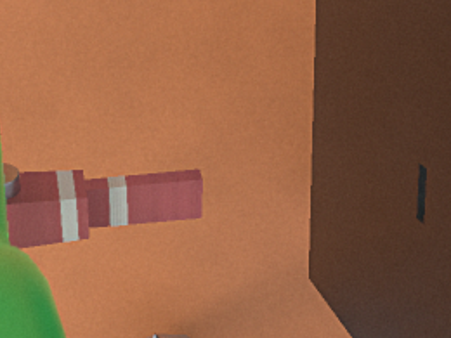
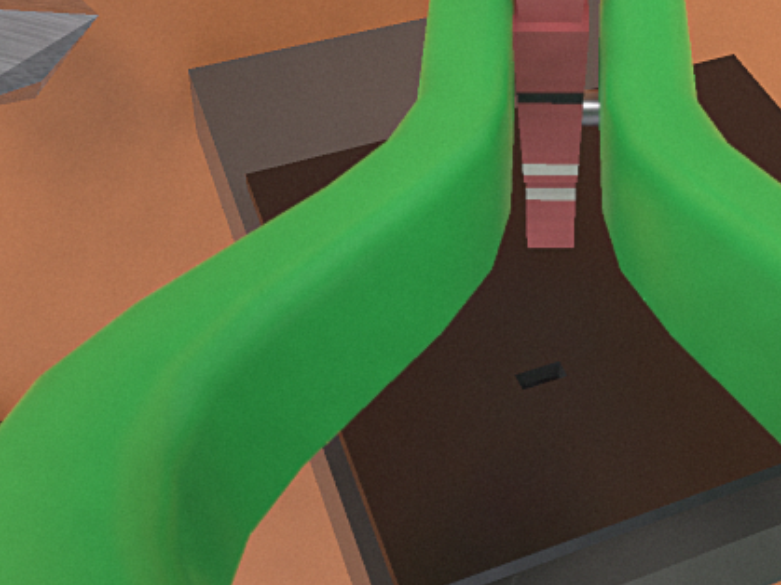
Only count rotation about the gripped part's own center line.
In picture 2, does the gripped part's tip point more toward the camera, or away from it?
Away
